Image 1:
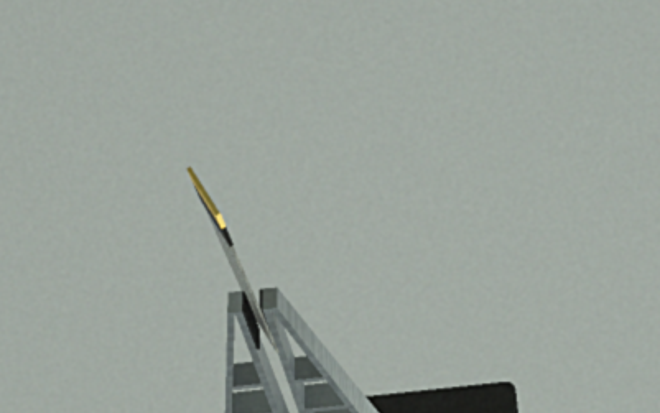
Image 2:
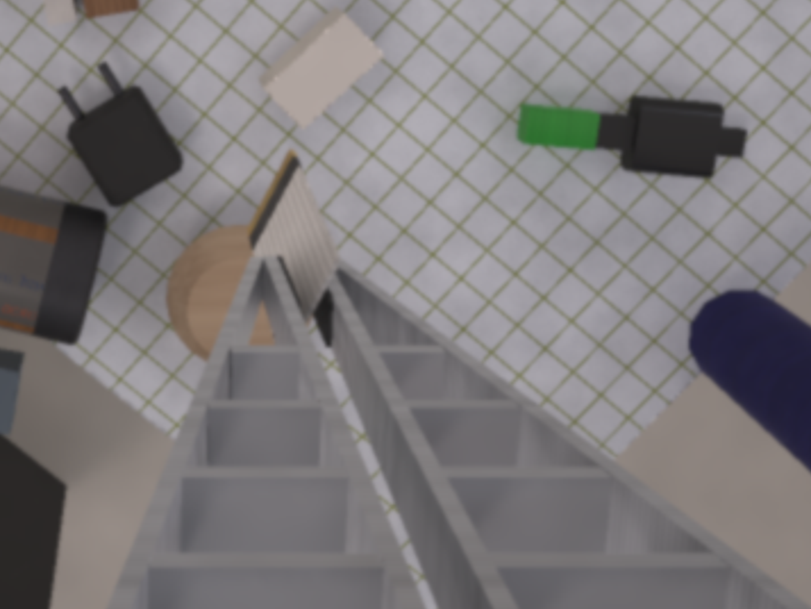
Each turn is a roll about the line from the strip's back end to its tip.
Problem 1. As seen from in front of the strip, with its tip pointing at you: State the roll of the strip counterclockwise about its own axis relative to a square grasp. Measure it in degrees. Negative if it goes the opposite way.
25.6
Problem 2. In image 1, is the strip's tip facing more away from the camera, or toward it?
toward
